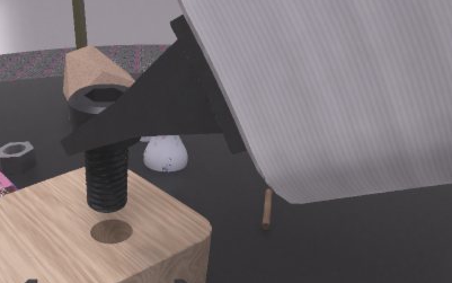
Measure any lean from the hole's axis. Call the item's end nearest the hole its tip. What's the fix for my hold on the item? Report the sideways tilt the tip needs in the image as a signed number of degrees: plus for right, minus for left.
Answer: 3°

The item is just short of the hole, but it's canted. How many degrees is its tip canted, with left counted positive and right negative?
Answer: +3°

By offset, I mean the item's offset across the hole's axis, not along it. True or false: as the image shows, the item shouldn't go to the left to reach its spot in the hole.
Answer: True

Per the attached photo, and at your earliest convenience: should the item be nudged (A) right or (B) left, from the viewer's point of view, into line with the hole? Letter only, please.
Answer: A

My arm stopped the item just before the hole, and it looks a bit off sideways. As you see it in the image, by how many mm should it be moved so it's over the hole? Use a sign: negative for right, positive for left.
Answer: -1.1 mm

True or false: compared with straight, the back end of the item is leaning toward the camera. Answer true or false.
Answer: true

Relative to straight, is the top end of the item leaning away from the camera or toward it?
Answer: It leans 5 degrees toward the camera.

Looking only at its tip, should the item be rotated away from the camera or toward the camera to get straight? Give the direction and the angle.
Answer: Toward the camera, 5°
